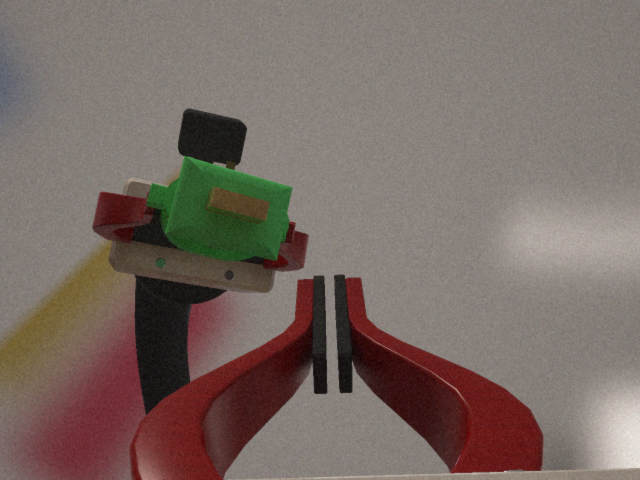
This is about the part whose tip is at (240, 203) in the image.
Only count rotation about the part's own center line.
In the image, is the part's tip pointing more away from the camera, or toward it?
Toward
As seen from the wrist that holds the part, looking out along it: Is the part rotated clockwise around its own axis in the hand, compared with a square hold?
No
